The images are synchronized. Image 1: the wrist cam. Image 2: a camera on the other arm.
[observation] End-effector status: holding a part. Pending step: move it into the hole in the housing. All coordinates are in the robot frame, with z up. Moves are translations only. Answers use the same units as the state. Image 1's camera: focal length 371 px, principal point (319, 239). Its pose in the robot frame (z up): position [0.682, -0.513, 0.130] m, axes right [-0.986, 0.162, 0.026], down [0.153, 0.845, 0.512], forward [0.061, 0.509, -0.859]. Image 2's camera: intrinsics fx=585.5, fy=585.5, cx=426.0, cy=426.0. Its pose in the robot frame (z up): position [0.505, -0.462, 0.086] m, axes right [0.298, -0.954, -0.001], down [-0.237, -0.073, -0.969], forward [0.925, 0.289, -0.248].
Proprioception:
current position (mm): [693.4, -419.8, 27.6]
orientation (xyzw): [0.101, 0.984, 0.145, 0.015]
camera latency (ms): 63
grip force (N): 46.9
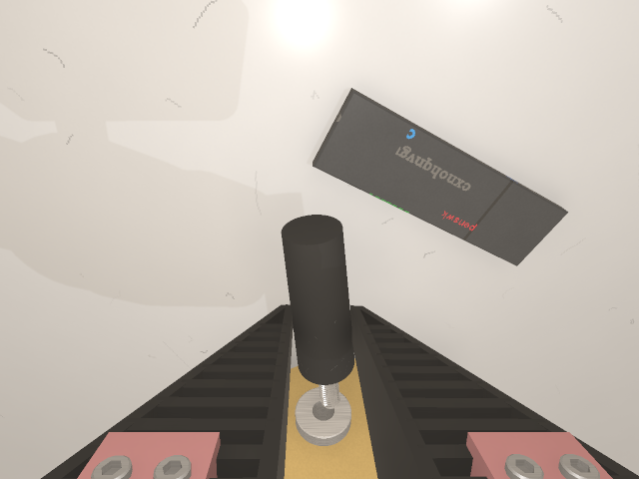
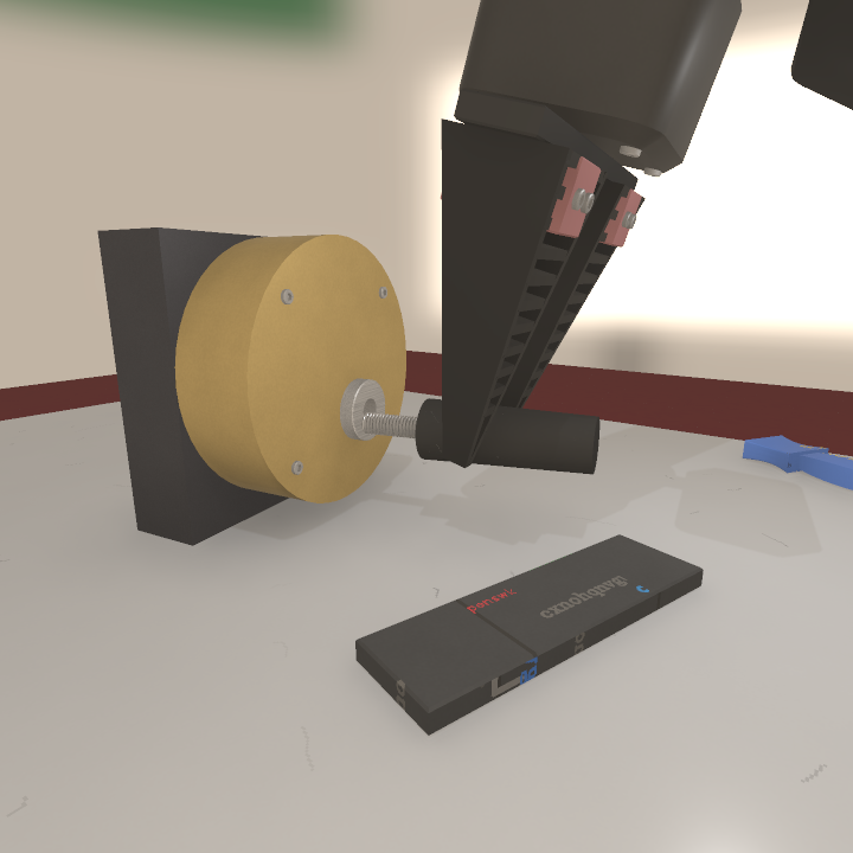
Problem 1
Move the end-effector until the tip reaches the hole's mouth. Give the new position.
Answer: [696.5, -419.9, 31.6]

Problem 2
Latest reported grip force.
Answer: 46.9 N
